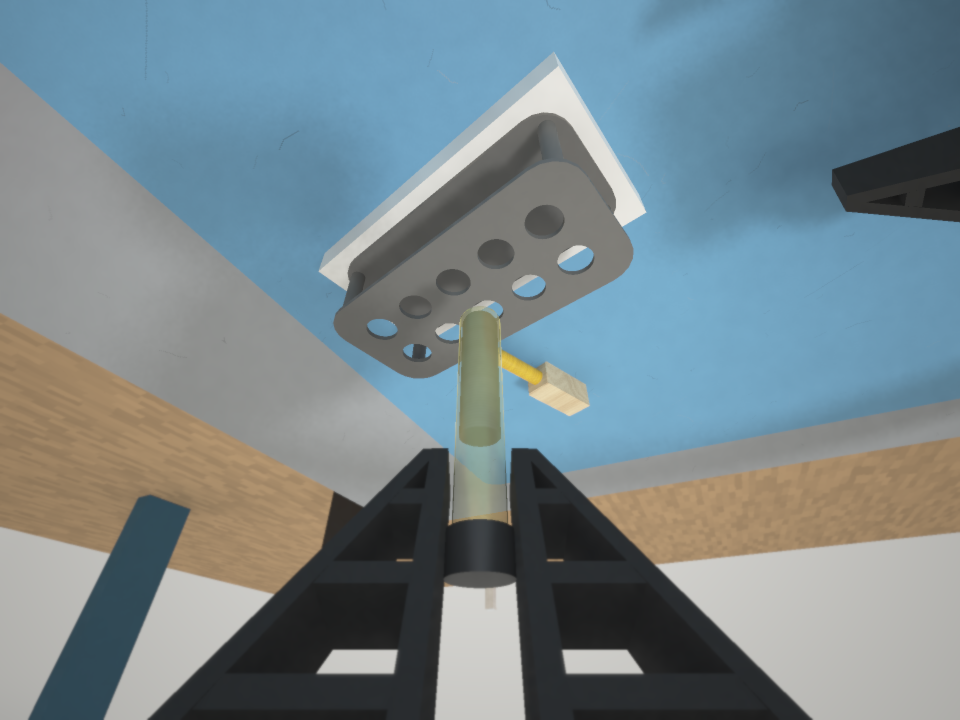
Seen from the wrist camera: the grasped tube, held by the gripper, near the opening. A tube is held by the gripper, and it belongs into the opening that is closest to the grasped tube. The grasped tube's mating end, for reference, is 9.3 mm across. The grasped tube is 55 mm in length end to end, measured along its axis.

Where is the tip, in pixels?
(479, 319)
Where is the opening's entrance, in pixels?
(495, 254)
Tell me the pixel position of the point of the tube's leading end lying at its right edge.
(498, 318)
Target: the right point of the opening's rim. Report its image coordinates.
(514, 254)
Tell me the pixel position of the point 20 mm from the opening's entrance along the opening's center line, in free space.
(497, 306)
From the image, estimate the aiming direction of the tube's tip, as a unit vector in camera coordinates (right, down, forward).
[0.00, -0.78, 0.62]
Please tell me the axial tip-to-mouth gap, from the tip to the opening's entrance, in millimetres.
26.4 mm
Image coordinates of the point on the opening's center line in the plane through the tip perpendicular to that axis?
(498, 325)
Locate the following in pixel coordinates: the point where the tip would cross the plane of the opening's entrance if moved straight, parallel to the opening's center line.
(479, 247)
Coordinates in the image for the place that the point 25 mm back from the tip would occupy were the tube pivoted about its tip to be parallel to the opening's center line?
(479, 411)
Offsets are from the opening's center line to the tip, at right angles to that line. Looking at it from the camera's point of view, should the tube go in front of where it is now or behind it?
behind
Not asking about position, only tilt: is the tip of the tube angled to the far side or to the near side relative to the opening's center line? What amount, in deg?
0°
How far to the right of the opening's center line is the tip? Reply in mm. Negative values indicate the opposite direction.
-4.3
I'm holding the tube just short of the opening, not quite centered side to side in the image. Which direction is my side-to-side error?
Leftward.
